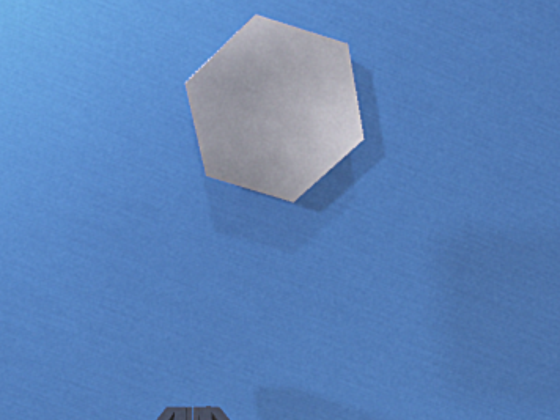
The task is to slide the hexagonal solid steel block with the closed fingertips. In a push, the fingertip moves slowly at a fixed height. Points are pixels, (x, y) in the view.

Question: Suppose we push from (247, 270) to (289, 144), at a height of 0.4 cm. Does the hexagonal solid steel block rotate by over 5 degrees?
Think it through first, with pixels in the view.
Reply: In the view, it goes mostly up.
The center of mass is at (270, 109).
The push's line passes right of the center of mass.
Pushing up, right of the center of mass, turns it counterclockwise.
Answer: Yes.
